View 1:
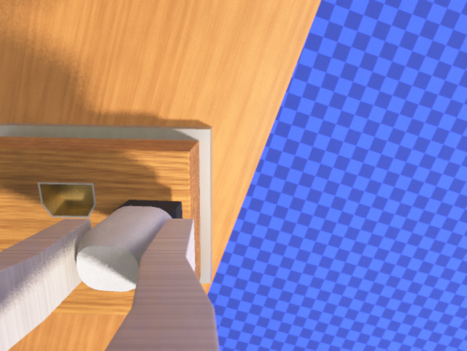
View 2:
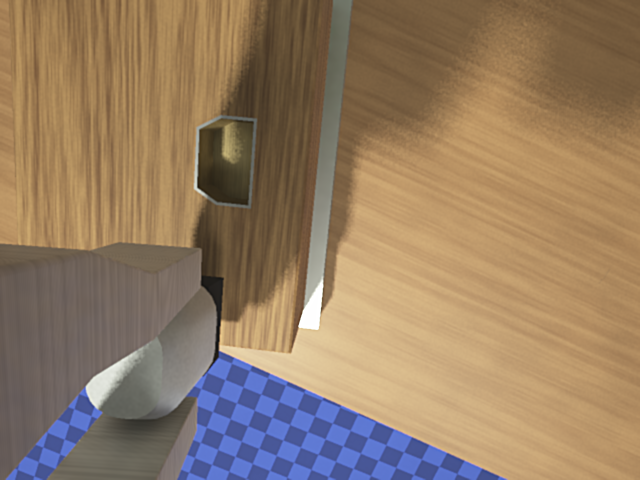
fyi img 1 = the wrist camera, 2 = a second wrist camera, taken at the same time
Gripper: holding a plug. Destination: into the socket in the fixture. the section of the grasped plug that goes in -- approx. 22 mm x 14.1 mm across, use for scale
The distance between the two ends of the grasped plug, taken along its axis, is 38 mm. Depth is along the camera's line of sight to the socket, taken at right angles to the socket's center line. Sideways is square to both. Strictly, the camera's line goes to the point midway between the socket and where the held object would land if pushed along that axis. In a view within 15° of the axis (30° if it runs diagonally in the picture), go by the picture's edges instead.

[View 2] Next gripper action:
Swing the plug's back end 4.8° toward the bottom of the picture and 3.3° away from the viewer, pivoting on its tip. Move the plug 31 mm toward the top of the picture and 27 mm toward the viewer. Then push it straight in.
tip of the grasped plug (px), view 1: (156, 216)
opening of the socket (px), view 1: (68, 200)
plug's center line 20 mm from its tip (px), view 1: (135, 239)
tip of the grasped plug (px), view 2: (195, 315)
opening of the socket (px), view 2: (224, 161)
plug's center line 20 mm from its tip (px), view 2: (164, 338)
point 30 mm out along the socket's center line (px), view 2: (182, 164)
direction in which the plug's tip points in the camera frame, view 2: [0.06, -0.09, 0.99]
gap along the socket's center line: 9 mm
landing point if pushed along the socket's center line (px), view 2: (206, 303)
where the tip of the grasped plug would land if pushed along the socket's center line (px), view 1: (162, 208)
